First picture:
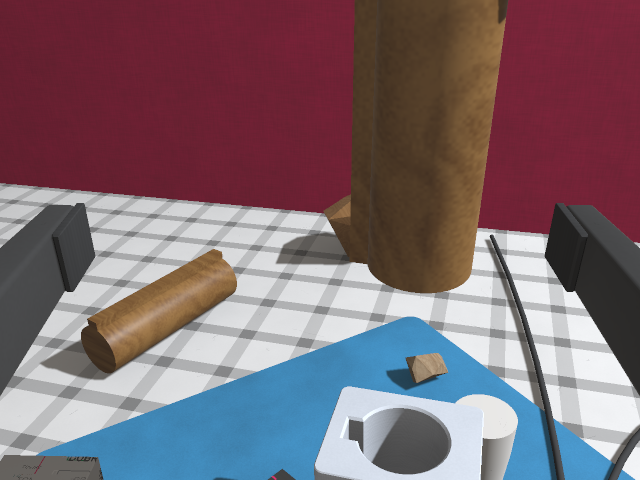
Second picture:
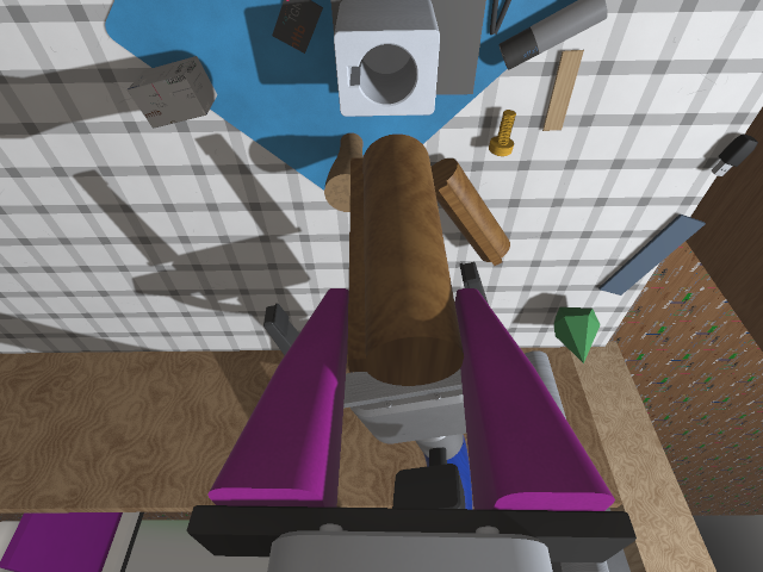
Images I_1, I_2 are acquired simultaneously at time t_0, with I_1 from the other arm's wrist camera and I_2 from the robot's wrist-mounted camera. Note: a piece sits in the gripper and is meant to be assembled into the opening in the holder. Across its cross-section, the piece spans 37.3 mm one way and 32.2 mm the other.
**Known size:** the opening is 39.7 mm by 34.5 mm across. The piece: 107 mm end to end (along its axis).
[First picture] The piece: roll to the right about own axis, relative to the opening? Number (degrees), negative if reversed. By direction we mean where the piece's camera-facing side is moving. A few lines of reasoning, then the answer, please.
Across its tip, its midline runs from [360, 256] to [480, 272]
Matched to the opening, that would run from [360, 256] to [480, 272]
So it's rolled about 0°
Answer: 0

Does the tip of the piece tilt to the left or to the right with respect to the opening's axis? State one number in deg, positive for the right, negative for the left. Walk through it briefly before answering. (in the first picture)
Tip at [418, 264]
50 mm back along its center line: [432, 107]
If it were straight, that would be at [427, 105]
The difference has a component of 4.4 px to the right
At about 3.7 px/mm, that's 4.4 / 3.7 = 1.2 mm
Its back end leans asin(1.2 / 50) = 1° that way, so its tip points to the left
Answer: -1

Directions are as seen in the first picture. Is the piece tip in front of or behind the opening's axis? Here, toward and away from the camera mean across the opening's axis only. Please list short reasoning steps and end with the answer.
The first picture: tip at [418, 264], opening at [402, 437]
The second picture: tip at [395, 164], opening at [387, 76]
Let g be the gap along the axis, d the offset away from the first picture's camera, and s the offset to the right in the first picture
s ≈ 2.3 mm
In the first picture it looks 51.9 mm out along the axis: 0.72 g + 0.69 d = 51.9
In the second picture it looks 38.0 mm out along the axis: 0.38 g - 0.92 d - 0.07 s = 38.0
Solving: g = 80.1 mm, d = -8.4 mm
Answer: in front

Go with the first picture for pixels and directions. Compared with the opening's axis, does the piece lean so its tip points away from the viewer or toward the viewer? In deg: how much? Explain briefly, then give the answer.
Tip at [418, 264]
50 mm back along its center line: [432, 107]
If it were straight, that would be at [427, 105]
The difference has a component of 2.3 px toward the viewer
At about 0.91 px/mm, that's 2.3 / 0.91 = 2.5 mm
Its back end leans asin(2.5 / 50) = 3° that way, so its tip points away from the viewer
Answer: 3 degrees away
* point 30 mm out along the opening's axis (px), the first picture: [406, 374]
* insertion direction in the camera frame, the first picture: [0.02, 0.90, 0.44]
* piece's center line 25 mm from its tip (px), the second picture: [399, 198]
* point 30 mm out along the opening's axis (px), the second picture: [387, 100]
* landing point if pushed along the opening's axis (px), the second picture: [392, 89]
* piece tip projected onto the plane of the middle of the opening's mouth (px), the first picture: [408, 453]

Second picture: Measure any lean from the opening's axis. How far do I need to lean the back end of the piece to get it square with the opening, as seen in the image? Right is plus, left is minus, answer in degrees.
-2°

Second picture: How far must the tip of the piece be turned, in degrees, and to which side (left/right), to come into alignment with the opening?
2 degrees, right
